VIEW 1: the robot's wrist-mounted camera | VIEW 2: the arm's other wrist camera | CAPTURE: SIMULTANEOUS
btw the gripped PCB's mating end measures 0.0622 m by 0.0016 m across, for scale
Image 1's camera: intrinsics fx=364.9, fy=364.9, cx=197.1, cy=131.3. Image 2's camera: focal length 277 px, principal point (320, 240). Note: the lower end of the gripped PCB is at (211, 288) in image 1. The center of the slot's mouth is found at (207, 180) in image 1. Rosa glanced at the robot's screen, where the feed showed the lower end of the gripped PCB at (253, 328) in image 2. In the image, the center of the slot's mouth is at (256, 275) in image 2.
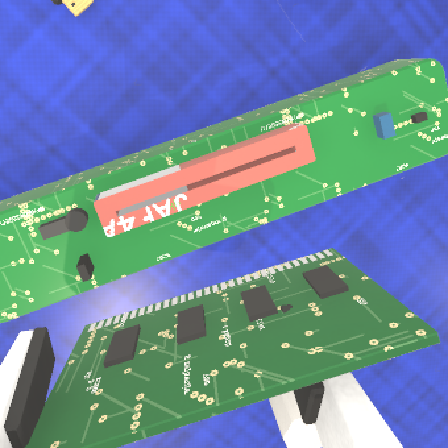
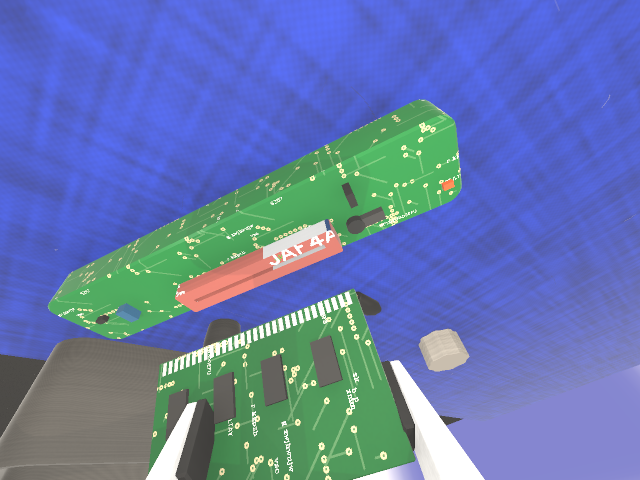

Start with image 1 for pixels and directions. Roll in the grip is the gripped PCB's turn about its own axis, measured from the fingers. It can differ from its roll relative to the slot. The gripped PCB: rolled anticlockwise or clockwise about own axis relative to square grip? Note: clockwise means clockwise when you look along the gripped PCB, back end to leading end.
Anticlockwise
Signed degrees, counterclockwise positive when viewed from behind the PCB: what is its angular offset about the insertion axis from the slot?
-3
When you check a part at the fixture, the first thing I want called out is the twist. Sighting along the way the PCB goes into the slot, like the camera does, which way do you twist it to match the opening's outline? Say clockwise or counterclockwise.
counterclockwise
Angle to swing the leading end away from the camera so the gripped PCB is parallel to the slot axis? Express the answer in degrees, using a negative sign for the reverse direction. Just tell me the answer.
-11
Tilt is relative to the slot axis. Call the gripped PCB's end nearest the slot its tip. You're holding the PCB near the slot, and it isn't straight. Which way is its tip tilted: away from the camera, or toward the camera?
away
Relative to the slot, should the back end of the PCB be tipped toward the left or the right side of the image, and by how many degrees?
Toward the right side, 2 degrees
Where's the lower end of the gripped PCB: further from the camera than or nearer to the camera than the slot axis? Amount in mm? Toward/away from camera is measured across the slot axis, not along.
13.9 mm further
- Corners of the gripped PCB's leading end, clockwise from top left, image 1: (89, 323), (328, 248), (330, 254), (91, 329)
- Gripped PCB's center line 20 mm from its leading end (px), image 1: (218, 335)
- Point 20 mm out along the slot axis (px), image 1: (218, 202)
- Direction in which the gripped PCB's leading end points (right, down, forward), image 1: [-0.03, 0.00, 1.00]
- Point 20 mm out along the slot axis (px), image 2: (254, 316)
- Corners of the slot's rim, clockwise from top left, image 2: (194, 299), (322, 245), (324, 248), (198, 301)
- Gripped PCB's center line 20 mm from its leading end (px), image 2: (260, 407)
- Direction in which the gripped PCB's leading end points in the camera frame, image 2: [-0.24, -0.76, 0.60]
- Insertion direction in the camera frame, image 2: [-0.13, -0.67, 0.73]
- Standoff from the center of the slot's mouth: 34.6 mm
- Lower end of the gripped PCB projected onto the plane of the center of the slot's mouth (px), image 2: (257, 245)
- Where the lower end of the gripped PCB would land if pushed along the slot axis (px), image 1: (194, 227)
